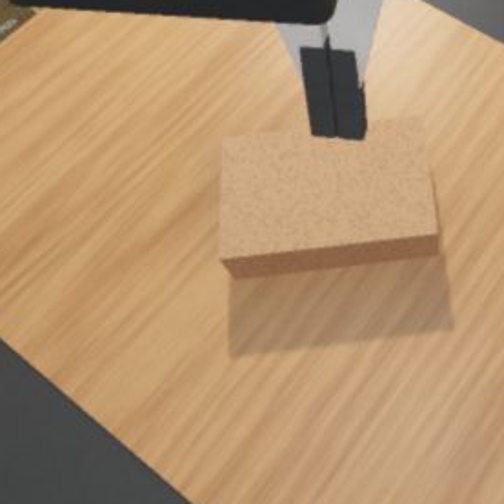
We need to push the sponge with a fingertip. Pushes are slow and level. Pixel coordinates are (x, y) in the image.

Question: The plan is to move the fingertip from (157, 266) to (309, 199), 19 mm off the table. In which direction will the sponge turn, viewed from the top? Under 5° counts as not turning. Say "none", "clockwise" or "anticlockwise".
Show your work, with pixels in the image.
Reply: In the image, it goes mostly right.
The center of mass is at (330, 196). Projected to the push's height, it's at (329, 192).
The push's line passes through the center of mass.
Pushing right, through the center of mass, slides it with almost no turn.
Answer: none
